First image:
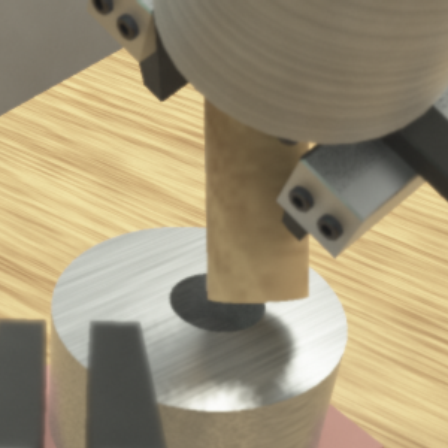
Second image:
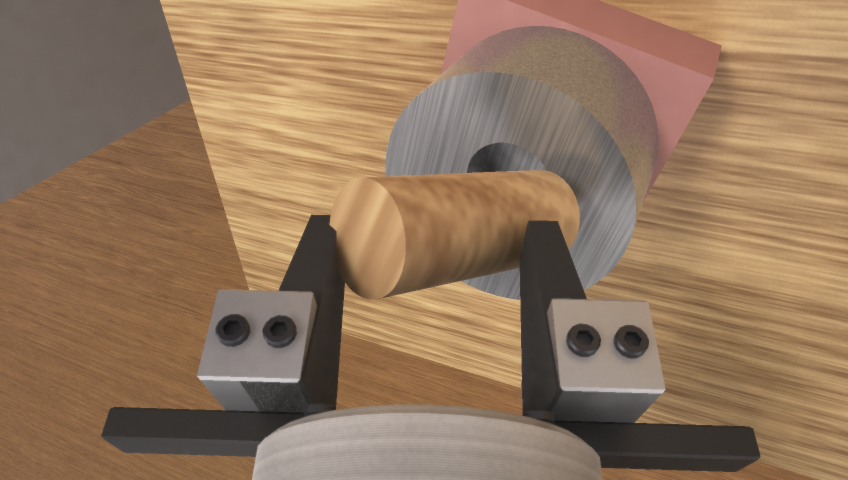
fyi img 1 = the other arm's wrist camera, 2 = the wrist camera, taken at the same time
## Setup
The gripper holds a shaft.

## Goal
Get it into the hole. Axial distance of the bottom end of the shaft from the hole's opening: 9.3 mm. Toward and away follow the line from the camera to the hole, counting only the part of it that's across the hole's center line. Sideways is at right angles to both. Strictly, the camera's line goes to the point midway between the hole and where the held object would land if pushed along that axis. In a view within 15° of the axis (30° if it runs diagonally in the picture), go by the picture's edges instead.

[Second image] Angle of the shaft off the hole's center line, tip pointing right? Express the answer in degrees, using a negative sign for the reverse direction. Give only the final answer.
29
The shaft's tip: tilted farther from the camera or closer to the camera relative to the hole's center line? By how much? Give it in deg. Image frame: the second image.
12° farther
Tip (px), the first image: (257, 296)
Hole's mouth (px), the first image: (217, 301)
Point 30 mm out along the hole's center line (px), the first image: (232, 203)
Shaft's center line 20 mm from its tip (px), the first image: (257, 215)
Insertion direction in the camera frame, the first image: [-0.02, 0.75, 0.66]
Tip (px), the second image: (539, 216)
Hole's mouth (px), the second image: (507, 182)
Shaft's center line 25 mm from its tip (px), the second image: (477, 224)
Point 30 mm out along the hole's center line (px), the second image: (468, 241)
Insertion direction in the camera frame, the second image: [0.43, -0.55, 0.72]
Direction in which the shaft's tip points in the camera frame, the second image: [0.72, -0.10, 0.68]
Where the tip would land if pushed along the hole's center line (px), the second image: (549, 198)
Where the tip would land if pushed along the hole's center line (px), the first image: (252, 326)
